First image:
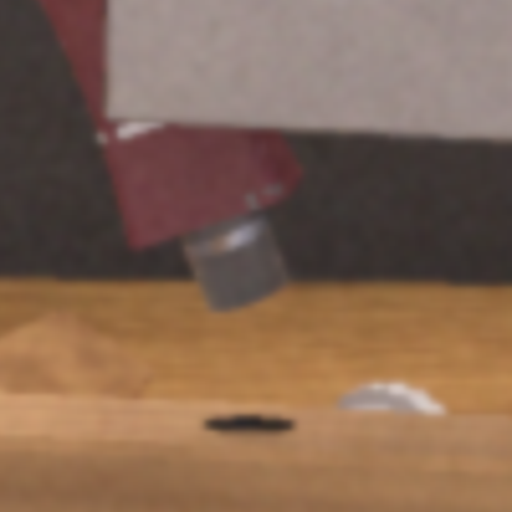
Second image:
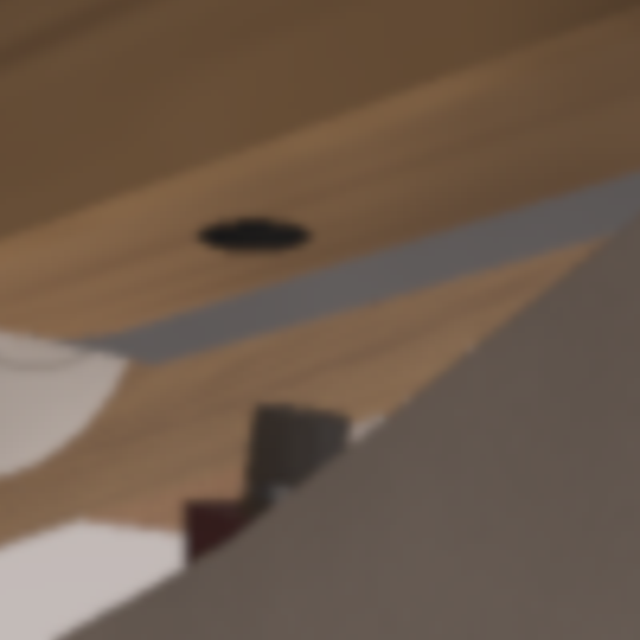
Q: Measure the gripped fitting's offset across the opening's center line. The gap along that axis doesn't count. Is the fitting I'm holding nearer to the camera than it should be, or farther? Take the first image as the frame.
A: It's nearer than it should be.
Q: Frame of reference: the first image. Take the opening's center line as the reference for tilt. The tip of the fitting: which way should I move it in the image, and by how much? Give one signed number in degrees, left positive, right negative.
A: 21°
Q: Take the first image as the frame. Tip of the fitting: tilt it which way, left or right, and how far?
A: 21° to the left
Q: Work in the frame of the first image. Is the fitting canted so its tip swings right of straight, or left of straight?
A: Right
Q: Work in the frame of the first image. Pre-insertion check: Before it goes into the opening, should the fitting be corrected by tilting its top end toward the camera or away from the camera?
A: Its top end should be tilted 4° away from the camera.
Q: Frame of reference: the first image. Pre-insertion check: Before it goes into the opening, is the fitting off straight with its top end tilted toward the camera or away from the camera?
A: Its top end is tilted 4° toward the camera.
